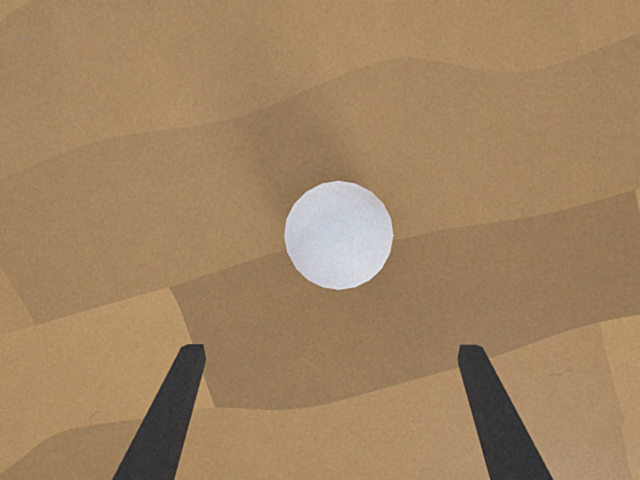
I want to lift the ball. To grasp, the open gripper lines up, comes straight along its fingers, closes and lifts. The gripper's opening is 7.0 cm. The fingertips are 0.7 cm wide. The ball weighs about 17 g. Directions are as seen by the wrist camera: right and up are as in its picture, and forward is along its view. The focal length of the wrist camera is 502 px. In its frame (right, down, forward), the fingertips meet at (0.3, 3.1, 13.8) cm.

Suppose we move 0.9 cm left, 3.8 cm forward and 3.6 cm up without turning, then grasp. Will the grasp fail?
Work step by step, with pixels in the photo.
Open fingertips: (205, 224) and (404, 223)
Their height above the table: 1.8 cm
Way in: clear.
The fingers overlap it by 2.1 cm from their tips.
Width at the pads: 3.7 cm
Once gripped, the pads press on it about 5° from head-on.
Weight: about 17 g
Center of mass: (338, 235)
The pads can hold that.
Answer: No

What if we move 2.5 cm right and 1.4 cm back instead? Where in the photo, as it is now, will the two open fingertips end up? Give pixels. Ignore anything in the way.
(291, 363) and (575, 363)

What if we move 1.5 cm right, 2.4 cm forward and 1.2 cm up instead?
(268, 298) and (485, 298)

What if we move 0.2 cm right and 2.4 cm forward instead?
(228, 334) and (444, 334)

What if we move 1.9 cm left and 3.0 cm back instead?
(87, 381) and (408, 381)

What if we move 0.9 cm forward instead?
(211, 344) and (450, 344)

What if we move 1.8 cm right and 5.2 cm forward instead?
(284, 321) and (469, 321)
